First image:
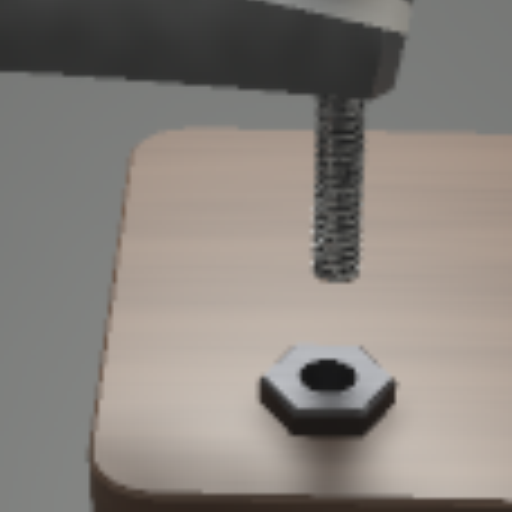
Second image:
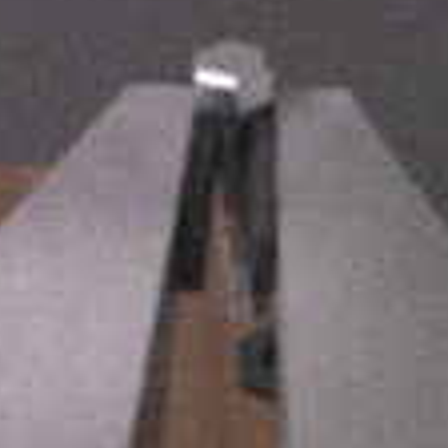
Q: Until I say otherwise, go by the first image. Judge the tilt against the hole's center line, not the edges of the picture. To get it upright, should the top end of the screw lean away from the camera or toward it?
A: toward

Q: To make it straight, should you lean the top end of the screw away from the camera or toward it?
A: toward

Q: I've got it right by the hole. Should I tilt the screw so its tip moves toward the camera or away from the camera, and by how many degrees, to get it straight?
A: Tip away from the camera, 4°

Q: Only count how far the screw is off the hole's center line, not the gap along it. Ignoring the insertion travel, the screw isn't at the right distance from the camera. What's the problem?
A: It's too far from the camera.

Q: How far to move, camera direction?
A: 4 mm toward the camera.
